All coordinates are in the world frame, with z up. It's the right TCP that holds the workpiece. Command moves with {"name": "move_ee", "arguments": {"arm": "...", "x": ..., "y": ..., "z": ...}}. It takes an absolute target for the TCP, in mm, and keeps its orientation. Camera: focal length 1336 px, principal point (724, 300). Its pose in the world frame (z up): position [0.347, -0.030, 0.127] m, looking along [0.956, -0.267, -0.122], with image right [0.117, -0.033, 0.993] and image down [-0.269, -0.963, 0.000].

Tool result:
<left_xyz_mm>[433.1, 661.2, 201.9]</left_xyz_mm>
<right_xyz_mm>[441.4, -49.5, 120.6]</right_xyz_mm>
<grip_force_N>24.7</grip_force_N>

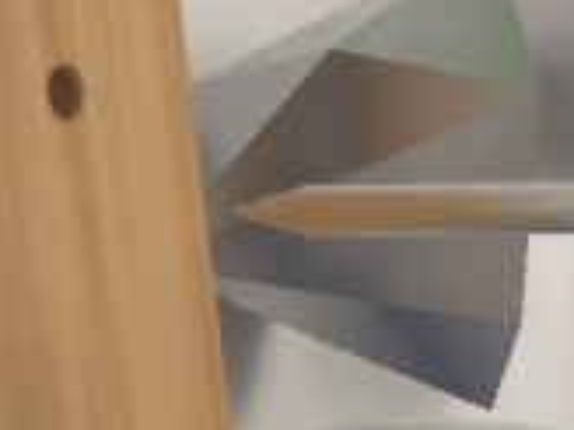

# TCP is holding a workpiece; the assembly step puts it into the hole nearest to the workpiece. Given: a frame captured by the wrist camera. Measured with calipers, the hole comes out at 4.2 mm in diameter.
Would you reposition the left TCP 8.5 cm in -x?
{"name": "move_ee", "arguments": {"arm": "left", "x": 348.1, "y": 661.2, "z": 201.9}}
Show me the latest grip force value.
24.7 N
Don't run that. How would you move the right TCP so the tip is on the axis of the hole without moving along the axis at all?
{"name": "move_ee", "arguments": {"arm": "right", "x": 442.6, "y": -40.6, "z": 120.6}}
